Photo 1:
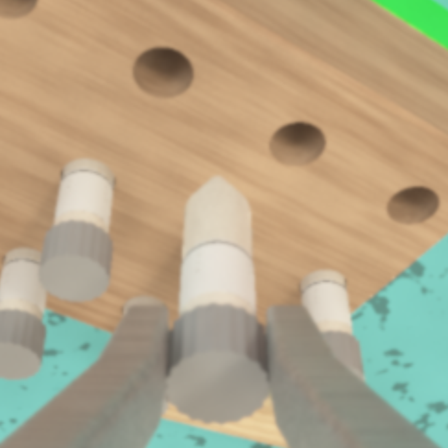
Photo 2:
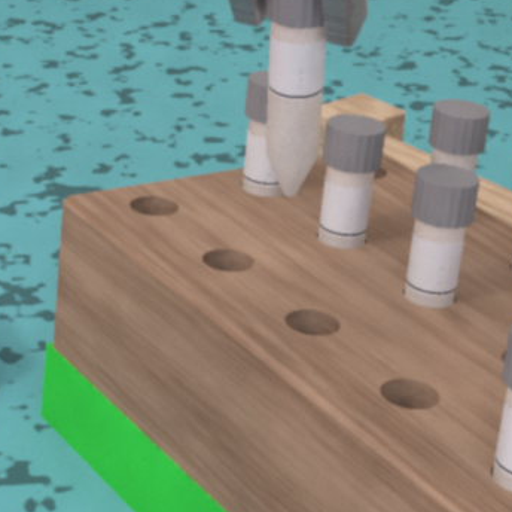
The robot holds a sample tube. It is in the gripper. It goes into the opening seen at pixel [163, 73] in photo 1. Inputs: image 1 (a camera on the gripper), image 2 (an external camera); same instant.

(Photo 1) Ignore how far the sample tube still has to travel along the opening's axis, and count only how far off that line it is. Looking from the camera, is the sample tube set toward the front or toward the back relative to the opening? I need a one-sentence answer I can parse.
It is set toward the back.

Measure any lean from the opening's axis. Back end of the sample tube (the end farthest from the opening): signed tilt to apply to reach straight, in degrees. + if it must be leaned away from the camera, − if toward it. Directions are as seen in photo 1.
11°

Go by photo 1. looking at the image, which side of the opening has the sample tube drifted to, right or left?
right
